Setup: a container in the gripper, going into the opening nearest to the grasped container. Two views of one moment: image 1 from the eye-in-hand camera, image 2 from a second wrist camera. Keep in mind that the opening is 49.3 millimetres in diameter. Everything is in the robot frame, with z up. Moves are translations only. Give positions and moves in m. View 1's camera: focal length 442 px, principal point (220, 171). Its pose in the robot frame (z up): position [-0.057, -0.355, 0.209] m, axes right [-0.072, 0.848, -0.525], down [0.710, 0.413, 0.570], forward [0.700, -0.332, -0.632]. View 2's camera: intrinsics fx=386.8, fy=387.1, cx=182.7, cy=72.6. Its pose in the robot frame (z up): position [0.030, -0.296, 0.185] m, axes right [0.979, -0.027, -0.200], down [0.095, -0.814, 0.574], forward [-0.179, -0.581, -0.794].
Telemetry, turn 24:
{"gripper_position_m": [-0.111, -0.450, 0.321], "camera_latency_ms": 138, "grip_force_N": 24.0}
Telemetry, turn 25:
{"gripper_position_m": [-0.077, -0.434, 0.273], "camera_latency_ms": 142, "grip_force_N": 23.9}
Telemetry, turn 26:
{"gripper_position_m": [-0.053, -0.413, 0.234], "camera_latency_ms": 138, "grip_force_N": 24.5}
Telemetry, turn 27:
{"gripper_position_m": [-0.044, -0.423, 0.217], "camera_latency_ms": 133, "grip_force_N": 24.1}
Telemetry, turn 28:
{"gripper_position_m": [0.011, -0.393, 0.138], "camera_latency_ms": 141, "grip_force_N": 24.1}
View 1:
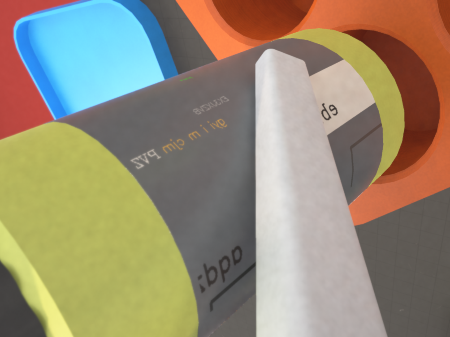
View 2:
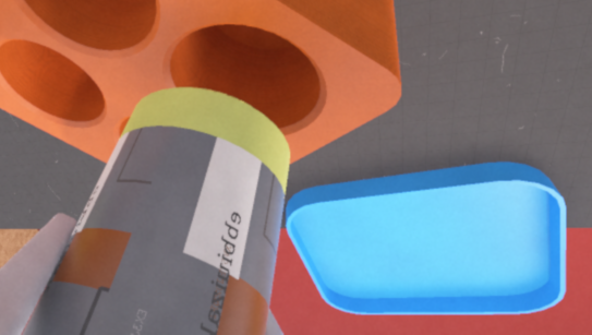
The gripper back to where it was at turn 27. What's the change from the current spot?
[-0.055, -0.030, 0.079]

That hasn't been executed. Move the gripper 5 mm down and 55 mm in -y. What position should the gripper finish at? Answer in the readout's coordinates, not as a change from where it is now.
[0.011, -0.448, 0.133]

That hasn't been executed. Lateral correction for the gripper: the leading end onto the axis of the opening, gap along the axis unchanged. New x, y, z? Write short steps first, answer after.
Now at [0.011, -0.393, 0.138]
Move by [0.005, 0.002, 0.001]
x: 0.011 + 0.005 = 0.016
y: -0.393 + 0.002 = -0.391
z: 0.138 + 0.001 = 0.139
Final answer: [0.016, -0.391, 0.139]
